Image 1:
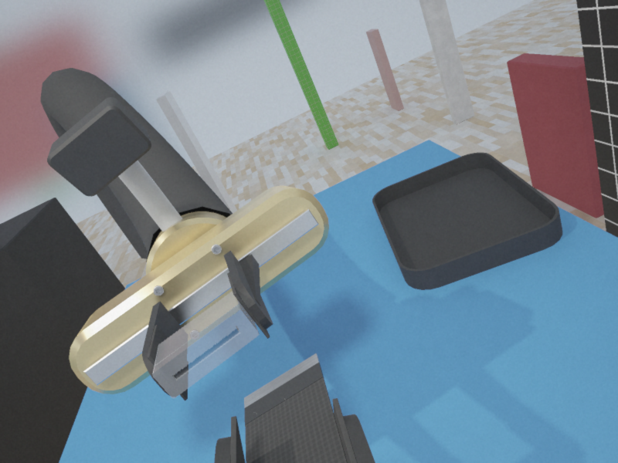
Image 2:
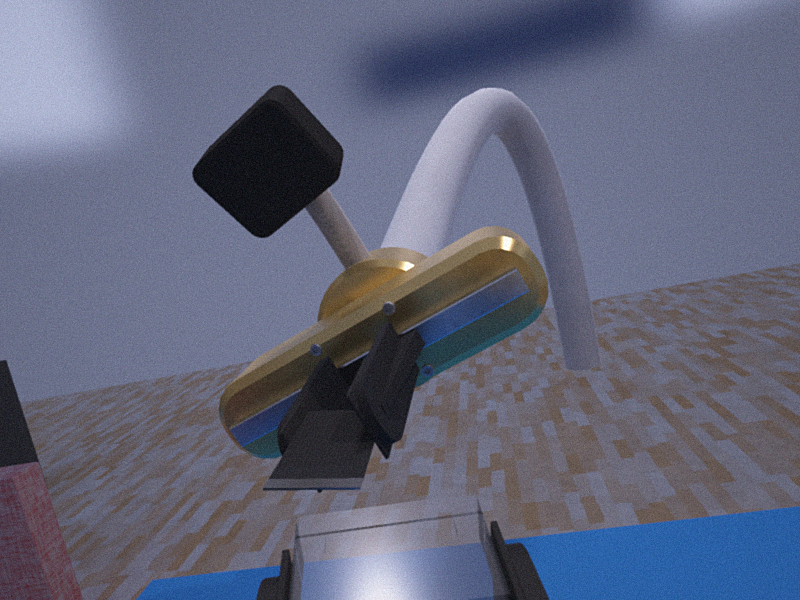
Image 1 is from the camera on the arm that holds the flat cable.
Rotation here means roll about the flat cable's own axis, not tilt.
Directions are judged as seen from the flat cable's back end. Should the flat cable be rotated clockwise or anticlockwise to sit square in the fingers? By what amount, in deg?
27° clockwise
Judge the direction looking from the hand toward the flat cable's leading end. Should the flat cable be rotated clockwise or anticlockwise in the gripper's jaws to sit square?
clockwise
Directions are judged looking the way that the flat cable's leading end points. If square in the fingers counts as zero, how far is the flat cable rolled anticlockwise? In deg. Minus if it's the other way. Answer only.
+27
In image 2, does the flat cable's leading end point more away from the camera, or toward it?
toward
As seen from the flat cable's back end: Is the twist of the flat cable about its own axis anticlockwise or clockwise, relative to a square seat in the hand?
anticlockwise
